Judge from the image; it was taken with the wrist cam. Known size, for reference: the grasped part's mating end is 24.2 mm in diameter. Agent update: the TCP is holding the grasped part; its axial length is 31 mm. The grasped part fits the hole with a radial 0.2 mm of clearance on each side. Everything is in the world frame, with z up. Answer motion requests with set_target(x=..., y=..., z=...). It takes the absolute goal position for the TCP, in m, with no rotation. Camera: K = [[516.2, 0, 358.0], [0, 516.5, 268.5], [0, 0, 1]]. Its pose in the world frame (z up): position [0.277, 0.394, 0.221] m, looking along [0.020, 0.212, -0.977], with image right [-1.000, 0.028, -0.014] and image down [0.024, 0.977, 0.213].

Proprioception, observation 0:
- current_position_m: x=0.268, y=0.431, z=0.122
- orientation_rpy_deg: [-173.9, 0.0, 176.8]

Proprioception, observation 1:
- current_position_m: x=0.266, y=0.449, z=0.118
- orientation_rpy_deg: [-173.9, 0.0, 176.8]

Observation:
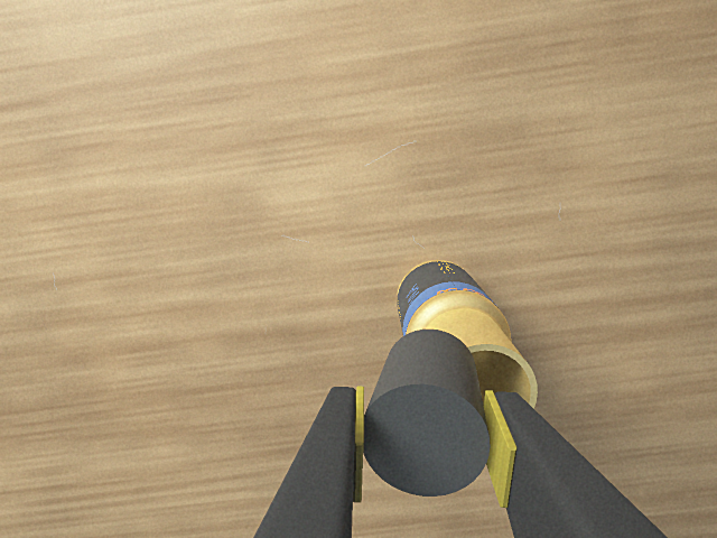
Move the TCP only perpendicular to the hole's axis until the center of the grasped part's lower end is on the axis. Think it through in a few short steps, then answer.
Now at x=0.266, y=0.449, z=0.118
Move by x=-0.015, y=0.009, z=0.000
x: 0.266 - 0.015 = 0.251
y: 0.449 + 0.009 = 0.458
z: 0.118 + 0.000 = 0.118
Answer: set_target(x=0.251, y=0.458, z=0.118)
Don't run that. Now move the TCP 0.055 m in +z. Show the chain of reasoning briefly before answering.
Now at x=0.266, y=0.449, z=0.118
Move by x=0.000, y=0.000, z=0.055
x: 0.266 + 0.000 = 0.266
y: 0.449 + 0.000 = 0.449
z: 0.118 + 0.055 = 0.173
Answer: set_target(x=0.266, y=0.449, z=0.173)
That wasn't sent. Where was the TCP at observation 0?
x=0.268, y=0.431, z=0.122
